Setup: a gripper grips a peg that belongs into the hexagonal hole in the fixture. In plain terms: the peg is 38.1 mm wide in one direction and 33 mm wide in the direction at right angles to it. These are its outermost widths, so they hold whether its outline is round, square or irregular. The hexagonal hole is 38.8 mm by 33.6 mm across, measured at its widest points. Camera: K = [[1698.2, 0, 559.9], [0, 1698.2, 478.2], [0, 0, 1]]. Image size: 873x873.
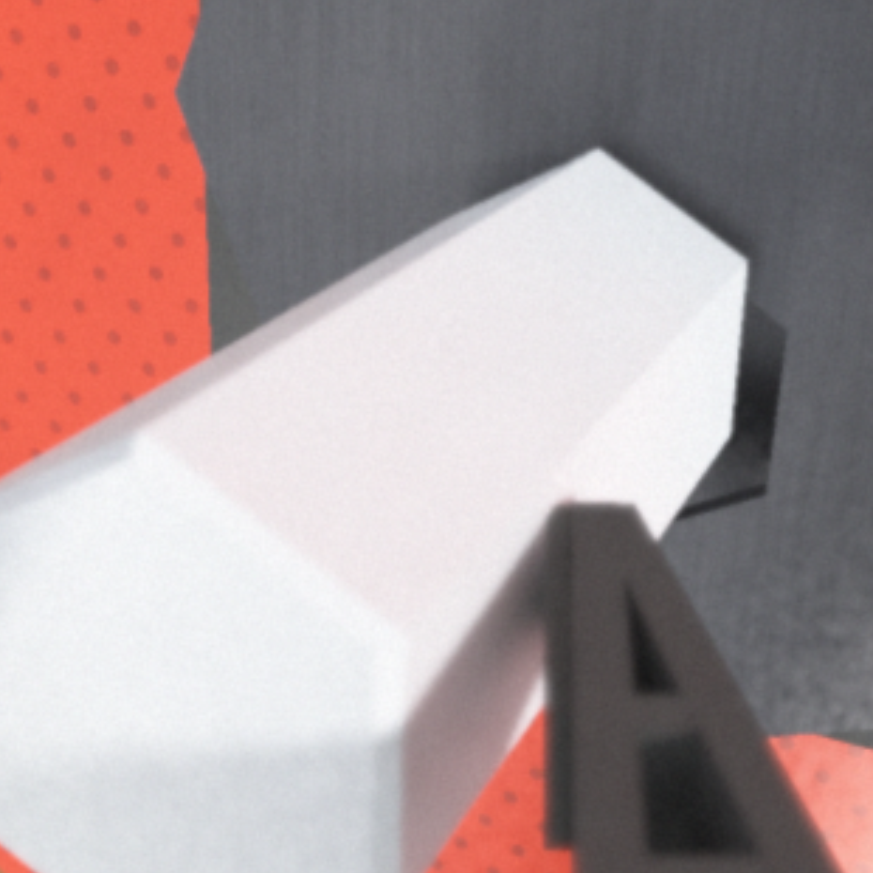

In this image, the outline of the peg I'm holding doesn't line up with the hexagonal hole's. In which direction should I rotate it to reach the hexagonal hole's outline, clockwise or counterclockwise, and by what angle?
Clockwise, 2°.
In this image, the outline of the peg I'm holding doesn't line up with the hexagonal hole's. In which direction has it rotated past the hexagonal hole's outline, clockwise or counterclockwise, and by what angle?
Counterclockwise, 2°.
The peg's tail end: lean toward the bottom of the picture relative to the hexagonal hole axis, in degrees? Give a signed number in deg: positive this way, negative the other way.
-3
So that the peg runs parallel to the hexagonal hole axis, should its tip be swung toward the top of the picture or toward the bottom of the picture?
Up
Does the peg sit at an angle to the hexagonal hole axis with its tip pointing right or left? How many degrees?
2° left
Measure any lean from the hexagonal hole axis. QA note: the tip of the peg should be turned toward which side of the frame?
Right
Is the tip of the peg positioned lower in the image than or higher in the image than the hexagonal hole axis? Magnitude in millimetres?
7.6 mm higher
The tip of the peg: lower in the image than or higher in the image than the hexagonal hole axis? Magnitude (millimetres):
7.6 mm higher
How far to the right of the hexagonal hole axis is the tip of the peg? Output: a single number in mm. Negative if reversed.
-3.4
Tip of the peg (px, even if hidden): [590, 323]
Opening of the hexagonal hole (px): [628, 384]
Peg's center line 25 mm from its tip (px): [510, 396]
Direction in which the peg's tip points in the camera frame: [0.32, -0.35, 0.88]
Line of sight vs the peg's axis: 24°
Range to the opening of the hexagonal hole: 18.7 cm
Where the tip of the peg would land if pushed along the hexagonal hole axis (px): [599, 315]
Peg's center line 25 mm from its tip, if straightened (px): [500, 408]
